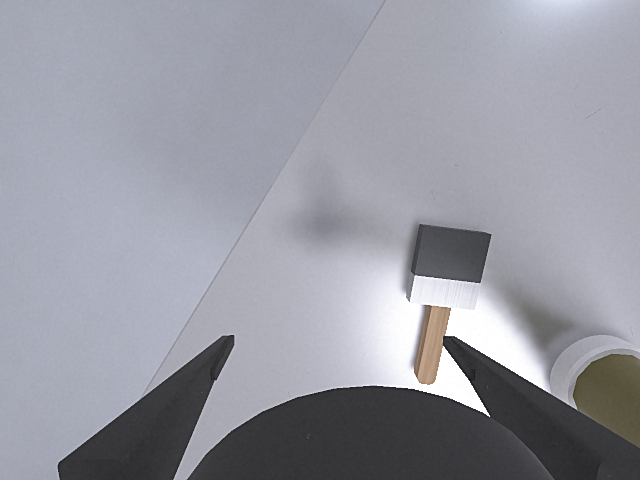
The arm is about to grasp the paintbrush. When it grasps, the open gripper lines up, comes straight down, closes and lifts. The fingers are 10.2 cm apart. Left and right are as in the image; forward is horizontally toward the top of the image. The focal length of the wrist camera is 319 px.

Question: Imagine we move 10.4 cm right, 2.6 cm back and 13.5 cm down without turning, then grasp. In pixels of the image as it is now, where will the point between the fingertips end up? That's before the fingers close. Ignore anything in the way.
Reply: [442, 293]

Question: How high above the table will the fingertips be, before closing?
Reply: 0.7 cm

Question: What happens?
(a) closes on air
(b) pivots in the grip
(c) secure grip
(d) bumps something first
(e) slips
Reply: c

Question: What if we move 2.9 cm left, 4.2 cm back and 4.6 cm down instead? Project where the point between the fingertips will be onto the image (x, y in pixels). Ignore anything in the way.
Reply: [289, 363]

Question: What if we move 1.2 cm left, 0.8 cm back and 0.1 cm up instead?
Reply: [314, 356]

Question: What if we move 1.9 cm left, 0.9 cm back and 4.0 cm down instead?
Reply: [304, 321]

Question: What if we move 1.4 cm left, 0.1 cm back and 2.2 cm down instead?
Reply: [311, 321]

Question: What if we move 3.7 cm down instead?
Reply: [335, 309]

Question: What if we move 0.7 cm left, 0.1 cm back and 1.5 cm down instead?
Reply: [323, 327]

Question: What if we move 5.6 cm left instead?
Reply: [225, 340]
